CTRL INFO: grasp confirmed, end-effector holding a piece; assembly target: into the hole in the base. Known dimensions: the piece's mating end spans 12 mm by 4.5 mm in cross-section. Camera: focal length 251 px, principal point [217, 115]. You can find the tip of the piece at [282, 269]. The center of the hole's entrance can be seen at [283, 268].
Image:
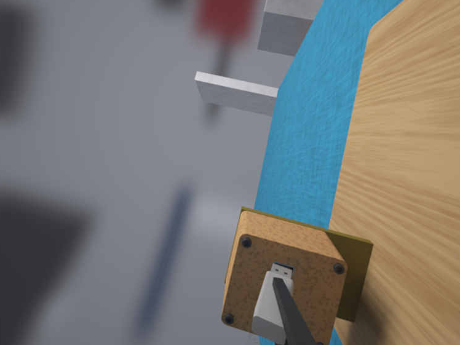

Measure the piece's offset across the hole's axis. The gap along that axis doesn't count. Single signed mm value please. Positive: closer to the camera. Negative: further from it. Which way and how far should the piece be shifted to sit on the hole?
-5
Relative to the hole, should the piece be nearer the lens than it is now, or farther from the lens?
Farther
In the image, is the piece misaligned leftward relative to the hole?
Yes
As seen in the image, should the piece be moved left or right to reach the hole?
Right
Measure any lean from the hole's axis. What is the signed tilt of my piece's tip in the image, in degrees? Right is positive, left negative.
15°
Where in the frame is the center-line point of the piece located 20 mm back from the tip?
[277, 290]
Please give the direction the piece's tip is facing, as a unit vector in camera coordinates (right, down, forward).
[0.37, -0.01, 0.93]
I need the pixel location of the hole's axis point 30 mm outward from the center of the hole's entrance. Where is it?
[291, 302]
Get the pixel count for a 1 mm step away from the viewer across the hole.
1.5
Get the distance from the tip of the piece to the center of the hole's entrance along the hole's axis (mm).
9 mm
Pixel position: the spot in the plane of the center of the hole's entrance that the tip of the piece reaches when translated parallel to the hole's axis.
[280, 261]
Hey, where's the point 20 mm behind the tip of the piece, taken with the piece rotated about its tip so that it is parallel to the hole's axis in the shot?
[287, 292]
